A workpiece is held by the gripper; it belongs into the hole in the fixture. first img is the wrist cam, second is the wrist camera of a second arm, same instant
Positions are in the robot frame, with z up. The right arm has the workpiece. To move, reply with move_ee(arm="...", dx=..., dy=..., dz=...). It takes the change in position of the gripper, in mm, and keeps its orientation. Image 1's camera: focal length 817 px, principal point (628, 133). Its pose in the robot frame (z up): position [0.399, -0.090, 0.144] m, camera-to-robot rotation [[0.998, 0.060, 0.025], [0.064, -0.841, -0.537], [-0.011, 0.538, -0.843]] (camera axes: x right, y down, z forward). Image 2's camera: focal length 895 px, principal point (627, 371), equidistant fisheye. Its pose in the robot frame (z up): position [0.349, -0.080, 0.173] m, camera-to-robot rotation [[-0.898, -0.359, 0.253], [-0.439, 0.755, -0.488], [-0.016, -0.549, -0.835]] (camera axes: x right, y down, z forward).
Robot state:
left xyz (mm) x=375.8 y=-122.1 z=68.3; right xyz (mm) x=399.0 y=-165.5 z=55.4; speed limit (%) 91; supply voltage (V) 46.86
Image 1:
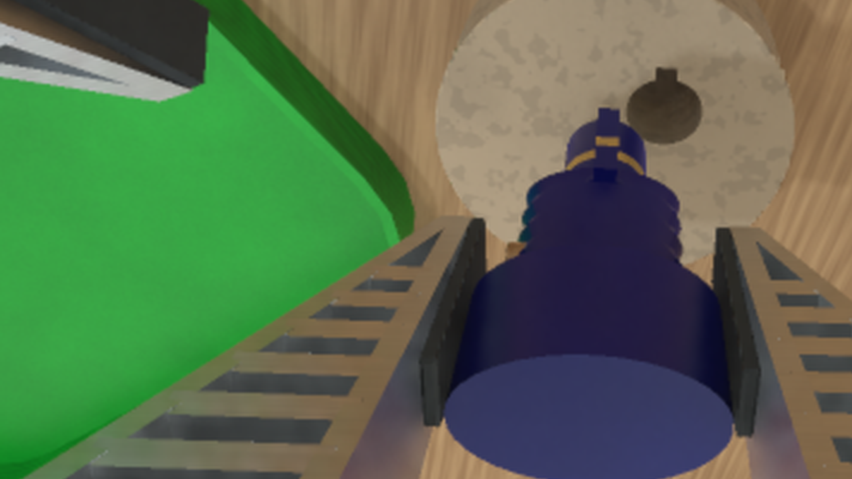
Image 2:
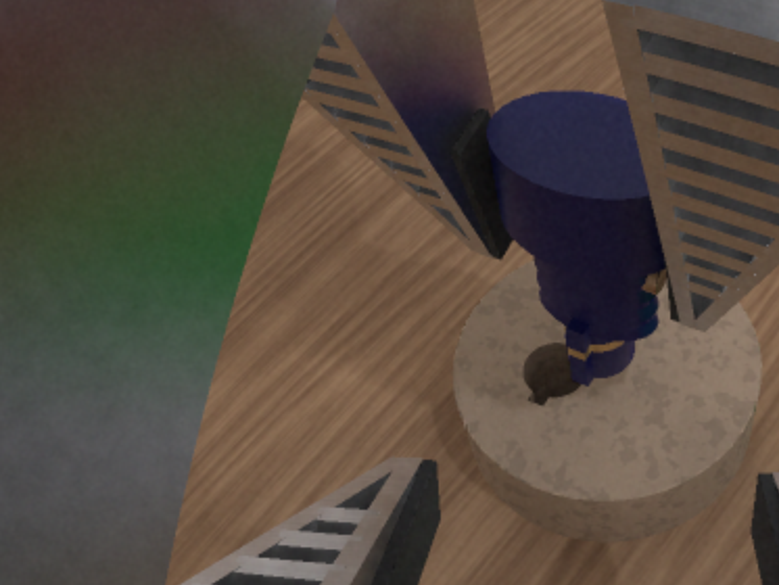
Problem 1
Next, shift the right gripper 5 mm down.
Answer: move_ee(arm="right", dx=0.0, dy=0.0, dz=-5.0)

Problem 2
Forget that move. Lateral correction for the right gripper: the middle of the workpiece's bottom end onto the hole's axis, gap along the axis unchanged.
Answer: move_ee(arm="right", dx=9.7, dy=2.5, dz=0.0)
